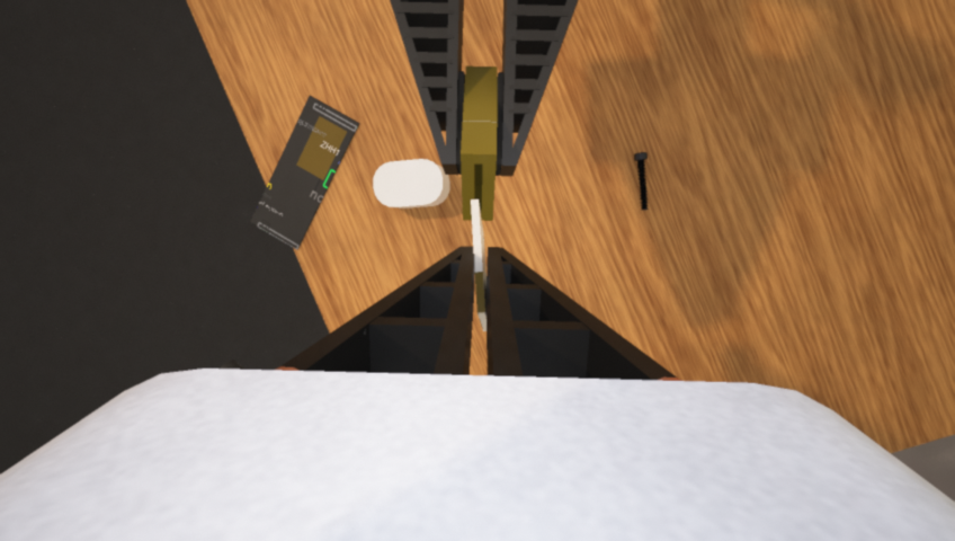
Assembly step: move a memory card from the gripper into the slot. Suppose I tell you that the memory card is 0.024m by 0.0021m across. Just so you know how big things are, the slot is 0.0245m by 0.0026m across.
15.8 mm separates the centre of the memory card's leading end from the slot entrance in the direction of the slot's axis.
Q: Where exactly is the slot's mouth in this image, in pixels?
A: [478, 190]

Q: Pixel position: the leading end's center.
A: [477, 217]

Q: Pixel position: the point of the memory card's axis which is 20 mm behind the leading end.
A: [481, 281]

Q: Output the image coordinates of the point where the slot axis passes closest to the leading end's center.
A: [476, 229]

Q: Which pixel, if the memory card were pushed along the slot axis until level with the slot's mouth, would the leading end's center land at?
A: [478, 177]

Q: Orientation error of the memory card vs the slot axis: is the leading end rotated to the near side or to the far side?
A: Near side

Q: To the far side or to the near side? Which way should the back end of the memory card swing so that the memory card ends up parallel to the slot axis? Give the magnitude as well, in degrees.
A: 12° to the near side

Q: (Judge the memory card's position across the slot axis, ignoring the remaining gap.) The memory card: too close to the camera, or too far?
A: Too close

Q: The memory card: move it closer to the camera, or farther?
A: Farther

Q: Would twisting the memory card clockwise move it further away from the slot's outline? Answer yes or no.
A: No

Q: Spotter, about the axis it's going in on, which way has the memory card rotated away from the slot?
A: Counterclockwise

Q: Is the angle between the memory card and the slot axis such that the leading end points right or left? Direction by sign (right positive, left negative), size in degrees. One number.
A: -5

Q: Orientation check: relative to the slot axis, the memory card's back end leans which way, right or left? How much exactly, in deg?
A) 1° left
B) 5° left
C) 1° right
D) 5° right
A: D

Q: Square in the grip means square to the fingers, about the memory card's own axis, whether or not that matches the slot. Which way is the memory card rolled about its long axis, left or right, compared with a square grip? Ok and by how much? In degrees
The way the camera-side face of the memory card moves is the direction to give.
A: 4° left

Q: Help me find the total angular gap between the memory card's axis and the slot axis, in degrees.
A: 13
